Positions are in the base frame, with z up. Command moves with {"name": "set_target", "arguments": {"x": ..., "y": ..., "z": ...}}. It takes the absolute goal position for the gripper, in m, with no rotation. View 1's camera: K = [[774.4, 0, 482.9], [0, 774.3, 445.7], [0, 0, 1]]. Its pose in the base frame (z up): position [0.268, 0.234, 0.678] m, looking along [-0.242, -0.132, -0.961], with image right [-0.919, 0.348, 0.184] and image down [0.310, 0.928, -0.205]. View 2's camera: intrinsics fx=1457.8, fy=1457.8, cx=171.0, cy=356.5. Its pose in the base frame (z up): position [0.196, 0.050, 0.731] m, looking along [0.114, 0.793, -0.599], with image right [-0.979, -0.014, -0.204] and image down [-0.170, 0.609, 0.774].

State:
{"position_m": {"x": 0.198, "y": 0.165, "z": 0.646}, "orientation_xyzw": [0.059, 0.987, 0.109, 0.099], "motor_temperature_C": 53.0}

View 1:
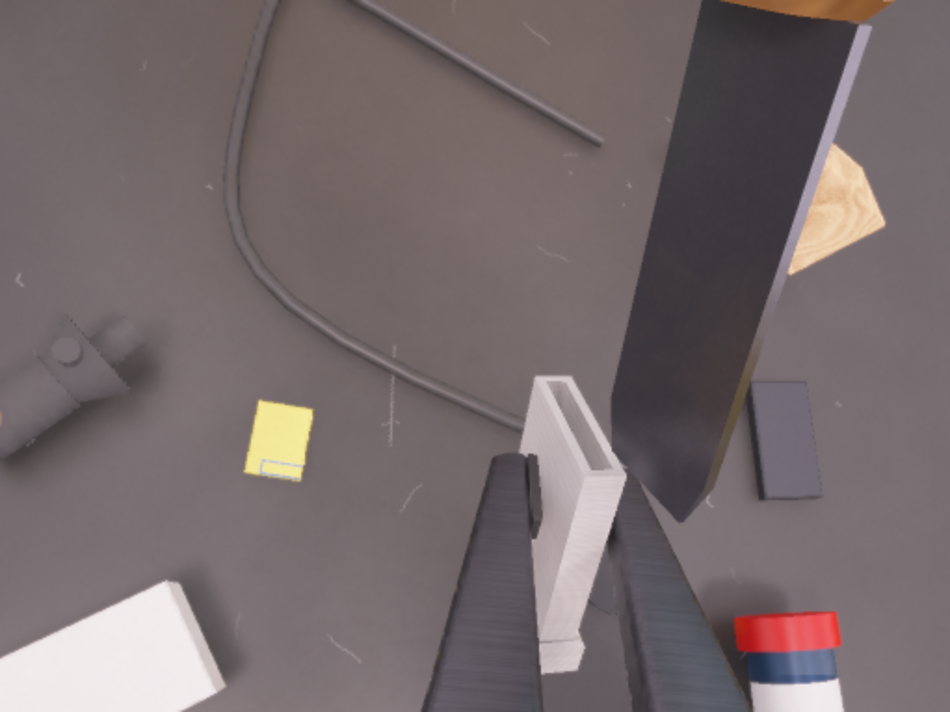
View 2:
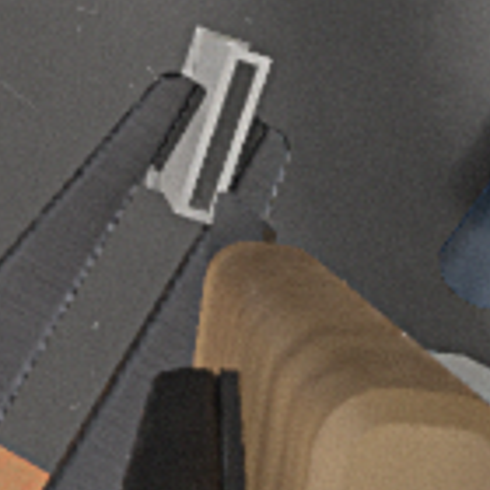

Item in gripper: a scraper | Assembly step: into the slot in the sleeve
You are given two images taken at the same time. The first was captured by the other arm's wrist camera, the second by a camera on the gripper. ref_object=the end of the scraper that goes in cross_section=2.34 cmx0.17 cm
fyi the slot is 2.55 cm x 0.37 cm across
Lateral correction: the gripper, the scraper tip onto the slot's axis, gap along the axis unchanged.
{"name": "set_target", "arguments": {"x": 0.198, "y": 0.150, "z": 0.634}}
